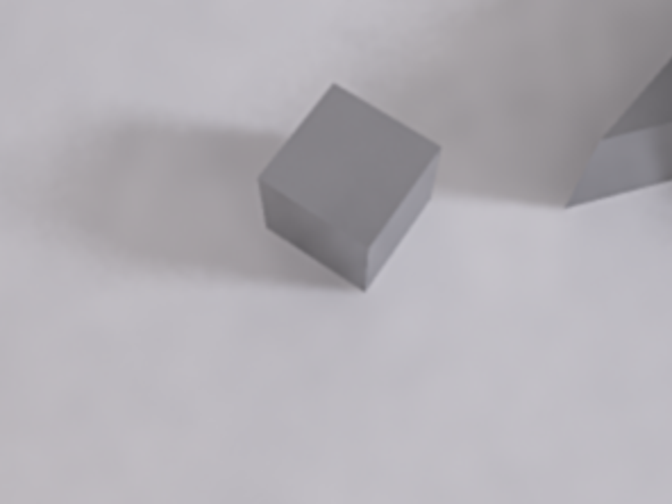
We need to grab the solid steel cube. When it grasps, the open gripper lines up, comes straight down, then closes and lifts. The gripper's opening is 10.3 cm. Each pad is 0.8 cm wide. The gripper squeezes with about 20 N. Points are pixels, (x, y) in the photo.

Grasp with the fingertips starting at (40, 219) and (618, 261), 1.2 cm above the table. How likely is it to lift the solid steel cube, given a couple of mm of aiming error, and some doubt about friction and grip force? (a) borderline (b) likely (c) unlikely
a
